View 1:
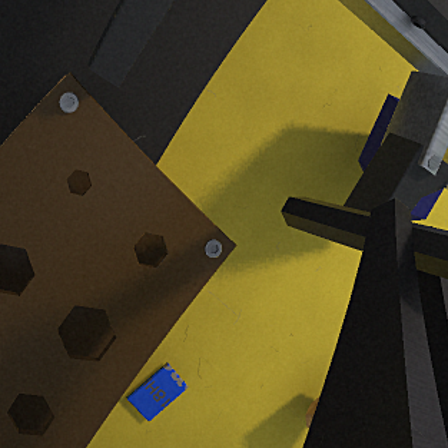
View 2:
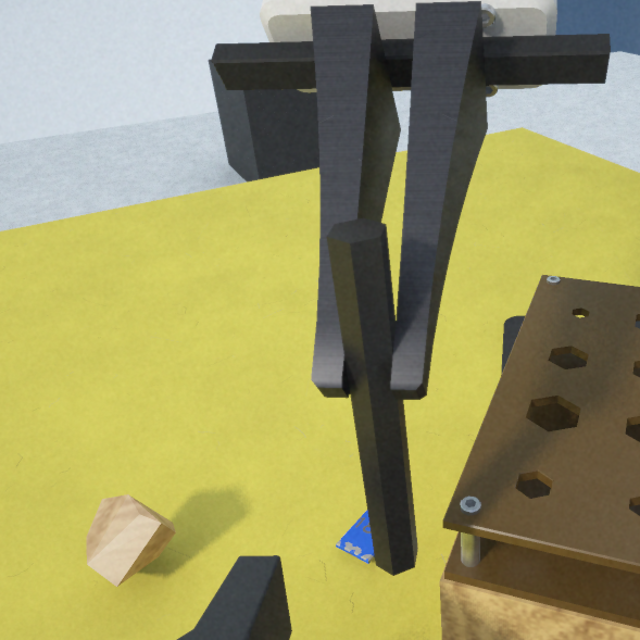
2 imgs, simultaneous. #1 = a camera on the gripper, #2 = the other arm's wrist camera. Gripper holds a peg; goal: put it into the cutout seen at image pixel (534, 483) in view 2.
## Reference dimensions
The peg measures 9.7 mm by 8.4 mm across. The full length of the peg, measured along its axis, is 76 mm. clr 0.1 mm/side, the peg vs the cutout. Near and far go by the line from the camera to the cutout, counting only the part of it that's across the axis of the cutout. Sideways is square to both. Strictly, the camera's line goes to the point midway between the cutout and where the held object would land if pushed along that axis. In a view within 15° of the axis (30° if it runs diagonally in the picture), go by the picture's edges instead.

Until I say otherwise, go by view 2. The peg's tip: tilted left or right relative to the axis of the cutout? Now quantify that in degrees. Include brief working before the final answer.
Tip at (397,556)
50 mm back along its center line: (373,367)
If it were straight, that would be at (380,368)
The difference has a component of 6.7 px left
At about 5.67 px/mm, that's 6.7 / 5.67 = 1.2 mm
Its rear end leans asin(1.2 / 50) = 1° that way, so its tip points right
Final answer: right, 1 degree
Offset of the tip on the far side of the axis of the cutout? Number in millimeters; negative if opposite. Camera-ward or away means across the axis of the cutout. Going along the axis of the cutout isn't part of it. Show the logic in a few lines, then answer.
View 2: tip at (397,556), cutout at (534,483)
View 1: tip at (295,211), cutout at (151,250)
Let g be the gap along the axis, d the offset away from view 2's camera, and s the offset to the right in view 2
s ≈ -32.0 mm
In view 2 it looks -18.1 mm out along the axis: 0.7 g + 0.71 d + 0.09 s = -18.1
In view 1 it looks -35.7 mm across the axis (down is positive): 0.96 d + 0.27 s = -35.7
Solving: g = 6.8 mm, d = -28.2 mm
Final answer: -28.2
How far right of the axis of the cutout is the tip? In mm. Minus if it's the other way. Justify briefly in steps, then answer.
Tip at (397,556), cutout at (534,483)
Gap along the axis ≈ 6.7 mm
Pushed straight in, it lands at (399,576)
Its miss has a component of 134.6 px left
Scale that way ≈ 4.2 px/mm
Offset = 134.6 / 4.2 = 32.0 mm
Final answer: -32.0
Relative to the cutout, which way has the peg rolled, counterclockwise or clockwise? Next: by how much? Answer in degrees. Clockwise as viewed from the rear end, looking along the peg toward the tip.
counterclockwise, 12 degrees
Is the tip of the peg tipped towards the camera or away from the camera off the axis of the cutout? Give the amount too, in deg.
0 degrees
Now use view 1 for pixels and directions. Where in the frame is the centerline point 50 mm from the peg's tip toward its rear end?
(406,242)
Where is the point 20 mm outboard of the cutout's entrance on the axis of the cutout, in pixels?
(168,266)
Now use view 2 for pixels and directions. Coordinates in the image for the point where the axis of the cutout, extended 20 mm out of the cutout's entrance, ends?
(538,423)
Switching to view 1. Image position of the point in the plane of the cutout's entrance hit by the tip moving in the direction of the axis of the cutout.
(285,208)
